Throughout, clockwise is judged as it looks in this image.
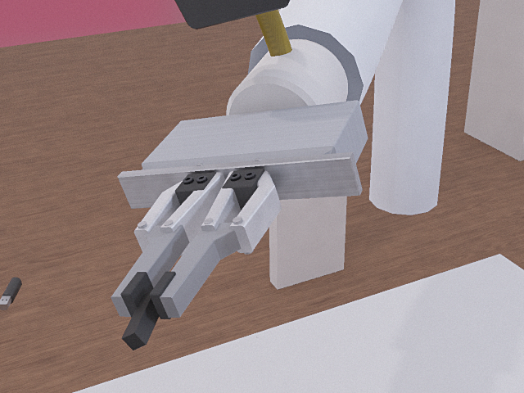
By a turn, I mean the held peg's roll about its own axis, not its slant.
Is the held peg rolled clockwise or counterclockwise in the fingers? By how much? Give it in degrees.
counterclockwise, 20.0°
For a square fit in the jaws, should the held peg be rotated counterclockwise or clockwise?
clockwise
